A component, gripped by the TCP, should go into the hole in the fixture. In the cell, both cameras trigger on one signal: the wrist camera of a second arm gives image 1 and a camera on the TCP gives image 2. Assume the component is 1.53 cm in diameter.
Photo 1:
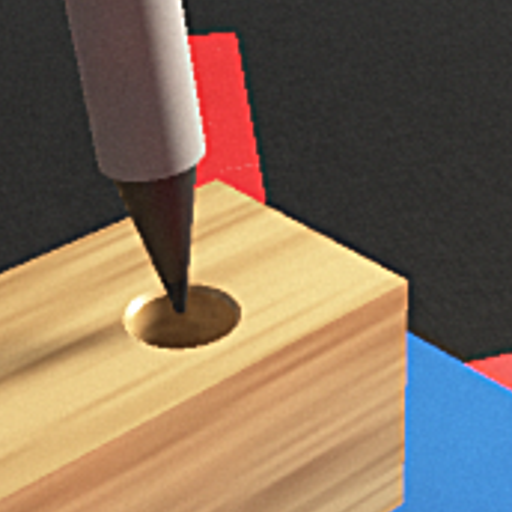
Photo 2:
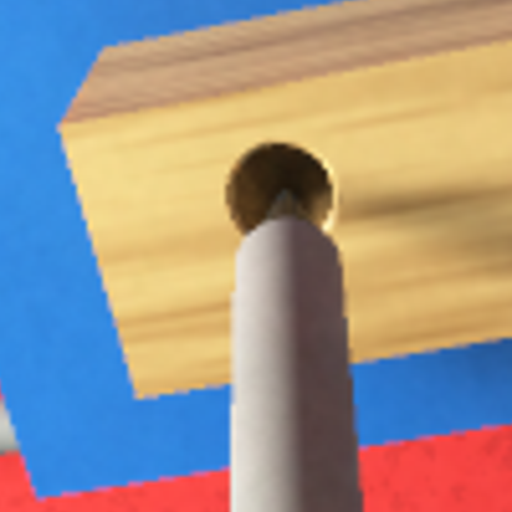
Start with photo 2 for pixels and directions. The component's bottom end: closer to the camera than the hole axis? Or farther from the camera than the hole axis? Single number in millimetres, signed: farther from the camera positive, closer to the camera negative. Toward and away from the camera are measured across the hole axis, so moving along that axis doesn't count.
-1.0
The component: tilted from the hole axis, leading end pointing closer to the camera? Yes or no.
Yes
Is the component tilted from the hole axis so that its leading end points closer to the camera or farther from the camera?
Closer
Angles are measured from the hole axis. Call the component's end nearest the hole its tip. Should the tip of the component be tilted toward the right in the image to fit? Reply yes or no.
yes
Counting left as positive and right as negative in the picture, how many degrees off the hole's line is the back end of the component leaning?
-5°
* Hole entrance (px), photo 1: (182, 315)
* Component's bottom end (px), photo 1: (180, 311)
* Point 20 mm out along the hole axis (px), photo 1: (174, 199)
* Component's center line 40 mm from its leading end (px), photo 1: (135, 65)
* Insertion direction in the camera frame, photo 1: [0.02, 0.87, 0.49]
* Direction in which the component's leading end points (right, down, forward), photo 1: [0.12, 0.87, 0.47]
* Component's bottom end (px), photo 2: (286, 194)
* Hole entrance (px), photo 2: (282, 196)
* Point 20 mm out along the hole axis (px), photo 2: (273, 243)
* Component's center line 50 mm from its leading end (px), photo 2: (291, 349)
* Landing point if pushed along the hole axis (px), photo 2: (286, 191)
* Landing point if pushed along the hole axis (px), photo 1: (181, 319)
